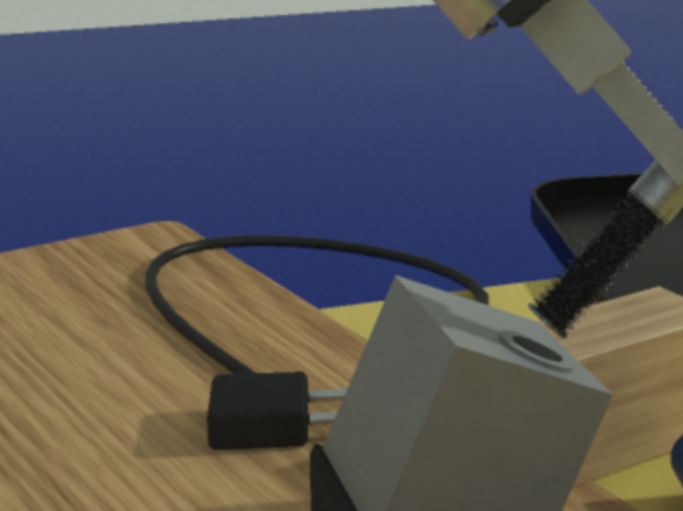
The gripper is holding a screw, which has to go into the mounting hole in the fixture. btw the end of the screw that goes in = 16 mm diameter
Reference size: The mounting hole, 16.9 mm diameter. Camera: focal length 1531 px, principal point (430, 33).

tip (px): (545, 322)
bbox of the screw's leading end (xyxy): [528, 306, 563, 338]
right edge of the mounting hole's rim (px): (563, 360)
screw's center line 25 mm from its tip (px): (600, 261)
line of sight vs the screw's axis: 86°
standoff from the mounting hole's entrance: 7.7 mm
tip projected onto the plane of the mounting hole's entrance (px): (536, 345)
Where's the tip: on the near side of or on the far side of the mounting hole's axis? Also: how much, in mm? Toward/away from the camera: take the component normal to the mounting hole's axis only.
Unclear from this view: somewhere between 0.0 mm and 10.0 mm to the far side. A closer look or another angle would help.
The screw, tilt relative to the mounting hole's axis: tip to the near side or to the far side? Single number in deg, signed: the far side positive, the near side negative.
-8
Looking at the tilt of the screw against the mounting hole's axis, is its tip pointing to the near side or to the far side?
near side
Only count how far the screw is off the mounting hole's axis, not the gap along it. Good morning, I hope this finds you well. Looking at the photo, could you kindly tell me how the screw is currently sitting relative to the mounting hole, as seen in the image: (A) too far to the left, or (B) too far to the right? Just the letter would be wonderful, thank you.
A
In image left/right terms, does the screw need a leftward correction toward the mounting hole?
No
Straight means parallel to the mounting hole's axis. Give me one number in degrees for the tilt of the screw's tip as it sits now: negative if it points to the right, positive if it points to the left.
+18°
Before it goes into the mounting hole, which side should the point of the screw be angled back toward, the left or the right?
It should be angled back toward the right.
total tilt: 20°
